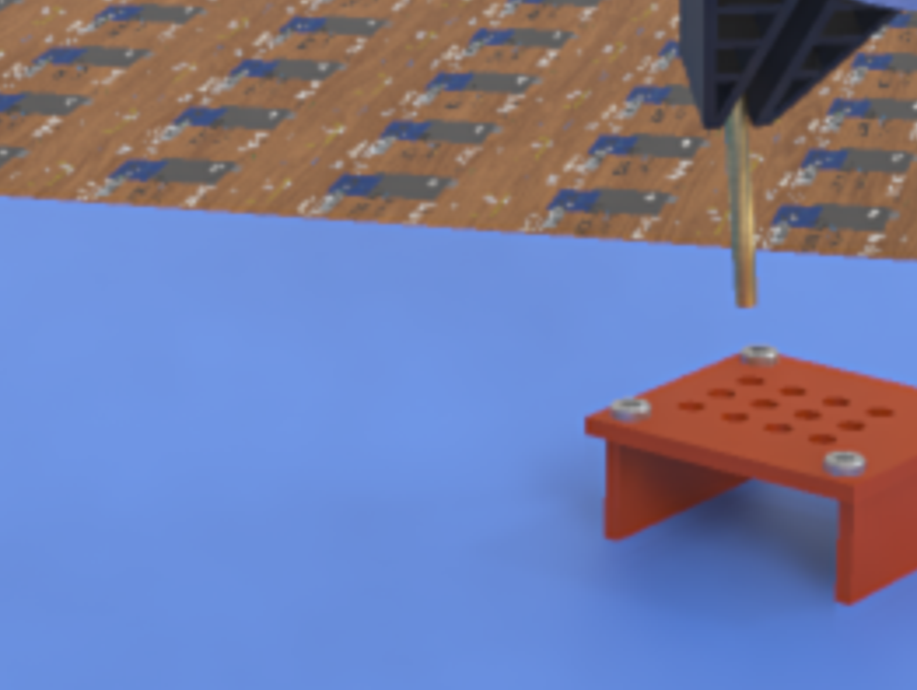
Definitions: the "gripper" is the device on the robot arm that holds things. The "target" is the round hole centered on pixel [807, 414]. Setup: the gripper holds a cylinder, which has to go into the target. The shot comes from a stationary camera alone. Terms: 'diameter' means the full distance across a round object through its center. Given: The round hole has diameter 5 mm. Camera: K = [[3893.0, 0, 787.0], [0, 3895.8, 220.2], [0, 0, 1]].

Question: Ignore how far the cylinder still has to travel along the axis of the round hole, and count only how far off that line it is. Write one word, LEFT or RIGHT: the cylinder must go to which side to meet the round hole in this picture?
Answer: RIGHT
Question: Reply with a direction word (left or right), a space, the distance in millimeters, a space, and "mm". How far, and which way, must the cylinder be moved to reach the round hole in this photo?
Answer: right 11.3 mm
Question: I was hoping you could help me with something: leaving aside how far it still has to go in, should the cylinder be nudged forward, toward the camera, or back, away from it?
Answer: forward
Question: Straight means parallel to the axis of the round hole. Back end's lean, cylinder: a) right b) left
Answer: b
